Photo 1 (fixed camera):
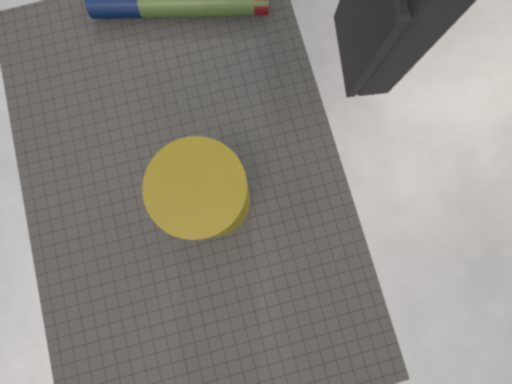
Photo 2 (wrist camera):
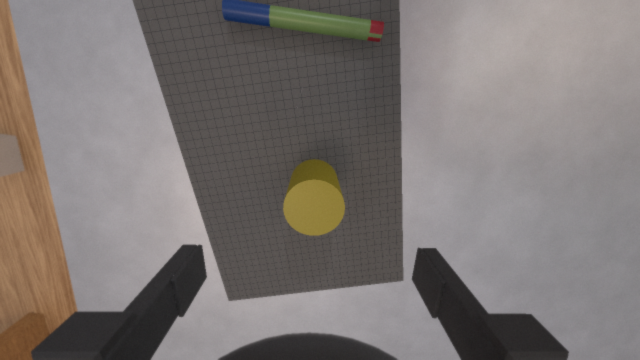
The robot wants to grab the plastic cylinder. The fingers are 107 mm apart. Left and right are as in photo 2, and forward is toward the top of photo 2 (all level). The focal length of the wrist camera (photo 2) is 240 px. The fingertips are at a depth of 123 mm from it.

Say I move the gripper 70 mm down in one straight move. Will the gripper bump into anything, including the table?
No.

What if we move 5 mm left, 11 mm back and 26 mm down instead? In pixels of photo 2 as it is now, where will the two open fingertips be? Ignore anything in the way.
(217, 248) and (387, 250)

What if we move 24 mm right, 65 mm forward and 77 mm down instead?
(270, 116) and (416, 120)

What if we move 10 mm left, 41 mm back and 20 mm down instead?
(212, 295) and (379, 296)
